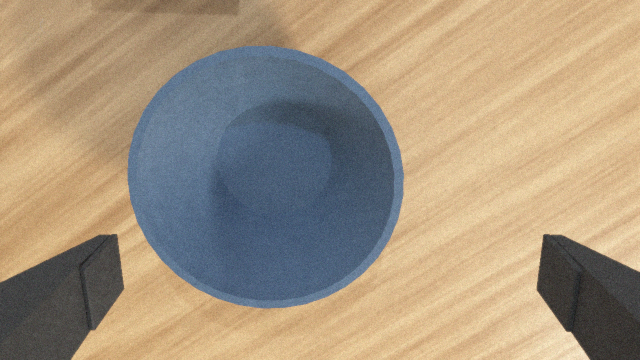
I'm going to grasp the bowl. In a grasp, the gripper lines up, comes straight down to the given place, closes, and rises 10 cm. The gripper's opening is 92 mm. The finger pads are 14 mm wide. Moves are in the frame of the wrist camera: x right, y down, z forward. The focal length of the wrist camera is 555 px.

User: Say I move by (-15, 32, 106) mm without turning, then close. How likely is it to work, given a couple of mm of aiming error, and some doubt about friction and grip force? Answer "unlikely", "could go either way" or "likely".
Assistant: unlikely
